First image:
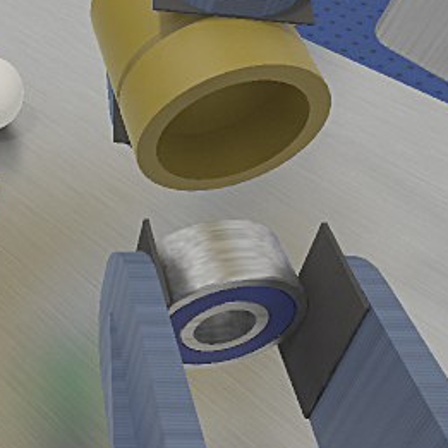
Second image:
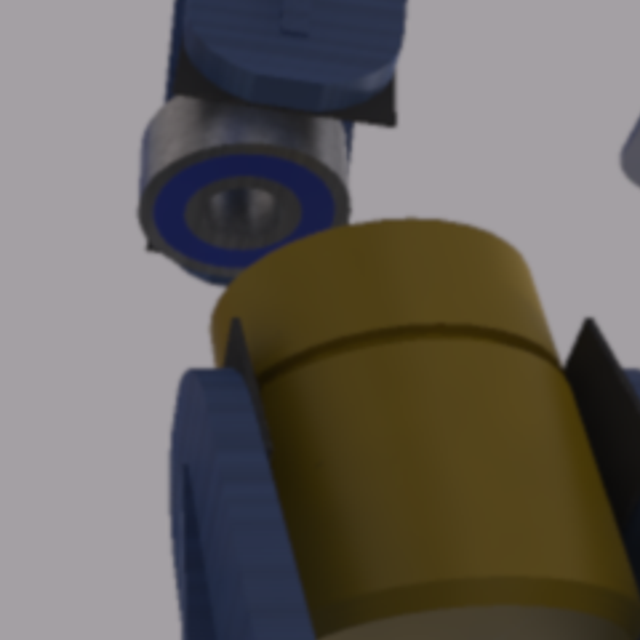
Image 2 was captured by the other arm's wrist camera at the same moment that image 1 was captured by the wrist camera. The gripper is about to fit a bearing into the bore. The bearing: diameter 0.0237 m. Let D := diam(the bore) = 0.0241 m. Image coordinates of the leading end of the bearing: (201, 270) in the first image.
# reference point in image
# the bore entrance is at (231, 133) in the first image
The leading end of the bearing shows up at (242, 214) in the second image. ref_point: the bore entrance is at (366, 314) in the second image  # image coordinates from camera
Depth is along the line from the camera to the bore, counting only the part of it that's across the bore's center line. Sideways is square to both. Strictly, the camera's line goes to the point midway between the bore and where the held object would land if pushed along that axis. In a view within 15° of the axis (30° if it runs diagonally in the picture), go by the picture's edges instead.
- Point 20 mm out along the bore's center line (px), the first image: (277, 239)
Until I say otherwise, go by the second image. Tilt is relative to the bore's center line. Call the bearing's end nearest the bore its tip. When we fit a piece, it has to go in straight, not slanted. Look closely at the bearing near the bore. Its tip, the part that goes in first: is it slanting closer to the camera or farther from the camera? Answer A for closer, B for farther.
A
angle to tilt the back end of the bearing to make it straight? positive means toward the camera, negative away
+3°
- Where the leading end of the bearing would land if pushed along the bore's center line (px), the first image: (165, 169)
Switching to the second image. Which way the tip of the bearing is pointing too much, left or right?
It points too much to the left.
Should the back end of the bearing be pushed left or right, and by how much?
Left, 6°
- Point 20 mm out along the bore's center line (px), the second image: (330, 160)
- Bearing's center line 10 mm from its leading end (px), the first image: (224, 326)
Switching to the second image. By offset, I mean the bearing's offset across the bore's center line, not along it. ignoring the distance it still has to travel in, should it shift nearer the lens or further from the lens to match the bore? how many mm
nearer the lens, 5.7 mm
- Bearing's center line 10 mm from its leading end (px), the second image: (241, 149)
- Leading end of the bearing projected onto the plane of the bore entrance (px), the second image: (267, 361)
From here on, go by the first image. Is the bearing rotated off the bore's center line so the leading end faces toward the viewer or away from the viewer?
Away
